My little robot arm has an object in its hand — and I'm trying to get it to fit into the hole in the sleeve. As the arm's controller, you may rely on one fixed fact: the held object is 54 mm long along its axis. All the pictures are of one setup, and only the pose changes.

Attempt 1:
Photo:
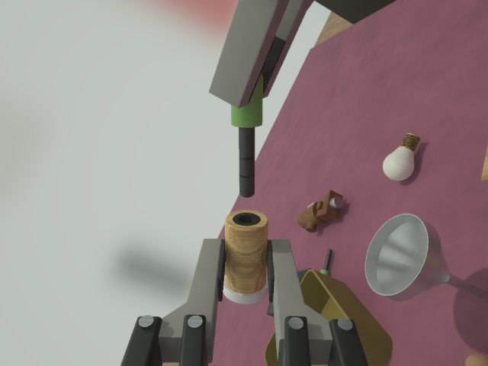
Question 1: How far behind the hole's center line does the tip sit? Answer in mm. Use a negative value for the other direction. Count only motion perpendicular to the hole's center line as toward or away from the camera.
3.4
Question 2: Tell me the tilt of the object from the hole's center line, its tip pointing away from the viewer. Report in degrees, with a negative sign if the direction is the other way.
0

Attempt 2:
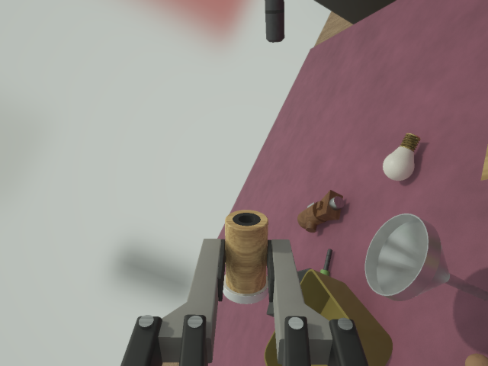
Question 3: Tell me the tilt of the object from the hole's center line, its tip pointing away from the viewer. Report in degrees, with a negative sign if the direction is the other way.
8

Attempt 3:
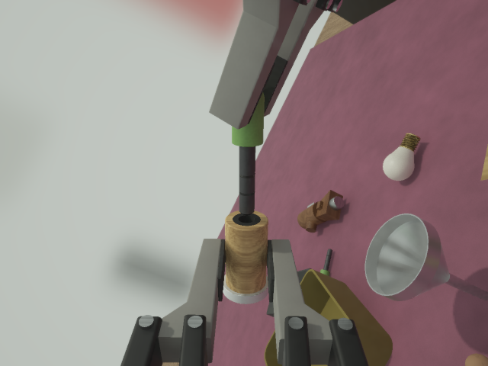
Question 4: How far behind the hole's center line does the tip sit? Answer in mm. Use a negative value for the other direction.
0.0
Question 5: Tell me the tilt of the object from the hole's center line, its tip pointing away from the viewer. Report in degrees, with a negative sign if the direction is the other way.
0

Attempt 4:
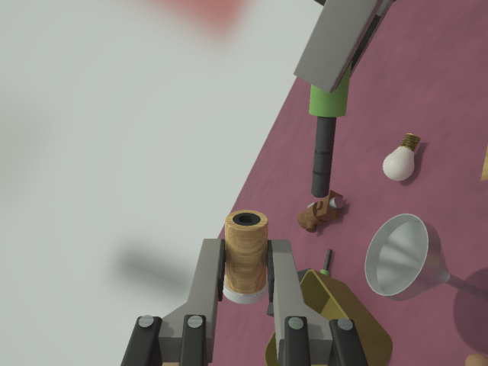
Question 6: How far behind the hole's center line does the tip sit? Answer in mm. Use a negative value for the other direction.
-10.1
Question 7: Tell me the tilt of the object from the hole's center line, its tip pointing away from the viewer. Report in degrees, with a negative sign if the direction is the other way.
0

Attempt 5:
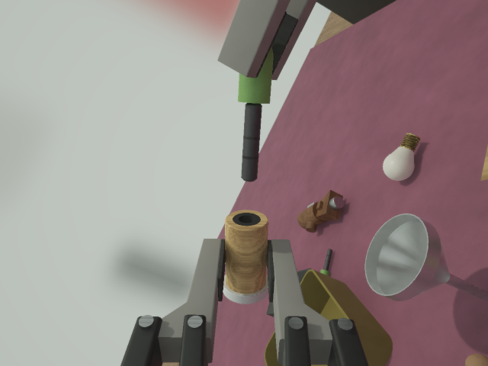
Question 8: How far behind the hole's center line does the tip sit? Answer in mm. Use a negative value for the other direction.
-1.4
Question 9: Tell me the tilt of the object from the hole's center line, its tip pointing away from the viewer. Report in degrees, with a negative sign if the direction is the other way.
-7

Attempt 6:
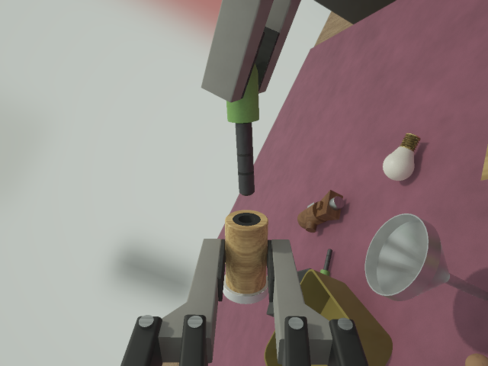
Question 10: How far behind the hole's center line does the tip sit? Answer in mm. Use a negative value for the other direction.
-0.1
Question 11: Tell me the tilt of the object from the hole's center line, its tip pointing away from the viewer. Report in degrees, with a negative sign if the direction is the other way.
-1

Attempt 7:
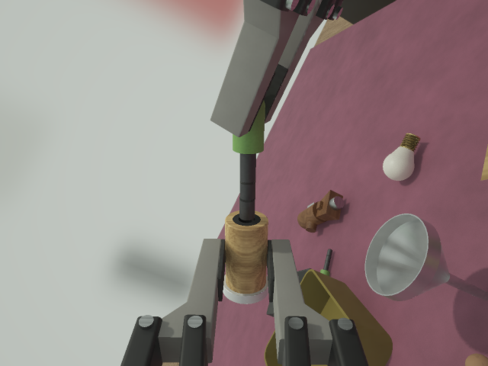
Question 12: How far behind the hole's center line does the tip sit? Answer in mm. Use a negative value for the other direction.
-0.1
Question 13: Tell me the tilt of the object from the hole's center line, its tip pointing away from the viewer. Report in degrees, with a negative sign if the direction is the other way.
0

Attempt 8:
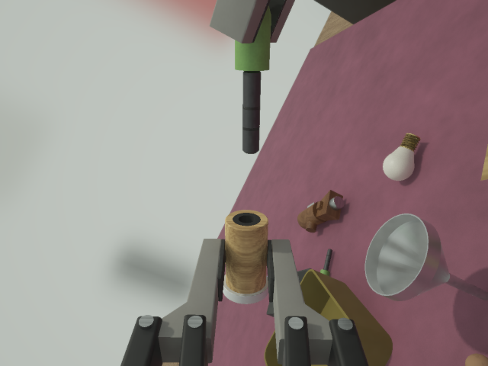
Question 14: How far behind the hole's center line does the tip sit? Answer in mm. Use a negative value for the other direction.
-2.9
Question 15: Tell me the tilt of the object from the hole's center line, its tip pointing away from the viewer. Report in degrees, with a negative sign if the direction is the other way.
0
